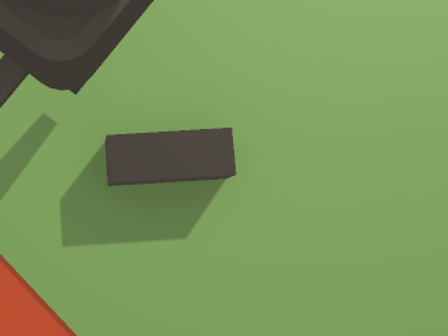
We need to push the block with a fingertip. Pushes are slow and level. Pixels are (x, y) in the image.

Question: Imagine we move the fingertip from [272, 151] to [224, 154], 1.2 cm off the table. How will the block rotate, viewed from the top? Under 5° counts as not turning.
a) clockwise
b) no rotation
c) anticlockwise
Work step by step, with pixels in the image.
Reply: In the image, it goes mostly left.
The center of mass is at [168, 157].
The push's line passes through the center of mass.
Pushing left, through the center of mass, slides it with almost no turn.
Answer: b
